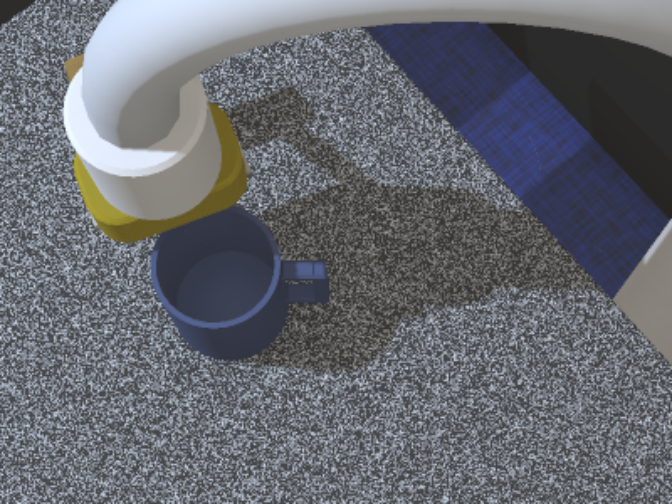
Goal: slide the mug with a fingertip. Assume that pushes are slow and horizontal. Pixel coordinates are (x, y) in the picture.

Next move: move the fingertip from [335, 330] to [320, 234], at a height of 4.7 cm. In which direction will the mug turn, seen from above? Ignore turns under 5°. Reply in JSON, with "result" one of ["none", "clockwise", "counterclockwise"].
{"result": "counterclockwise"}
